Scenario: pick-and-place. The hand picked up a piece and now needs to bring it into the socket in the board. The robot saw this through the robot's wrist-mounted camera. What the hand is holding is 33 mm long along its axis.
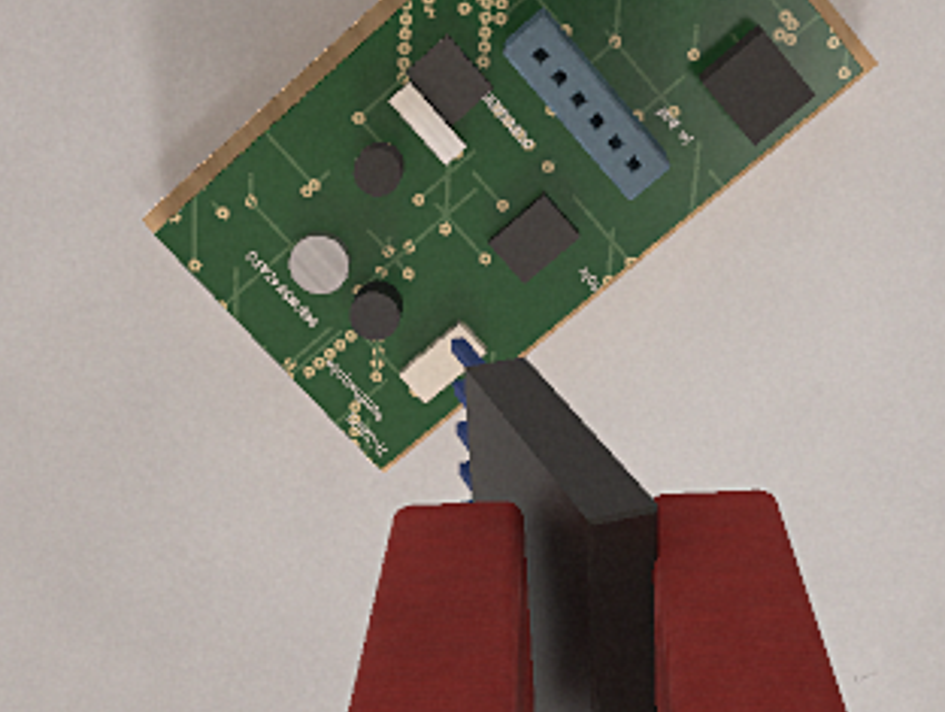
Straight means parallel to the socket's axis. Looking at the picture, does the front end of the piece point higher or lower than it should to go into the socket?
higher
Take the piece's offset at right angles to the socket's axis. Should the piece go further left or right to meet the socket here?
right
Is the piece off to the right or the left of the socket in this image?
The left
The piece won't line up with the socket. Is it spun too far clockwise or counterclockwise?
It's spun 38° too far clockwise.
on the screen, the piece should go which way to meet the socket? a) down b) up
b
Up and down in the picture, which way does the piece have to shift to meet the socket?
Up
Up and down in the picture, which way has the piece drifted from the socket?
Down
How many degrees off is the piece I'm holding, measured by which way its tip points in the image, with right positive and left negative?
-20°
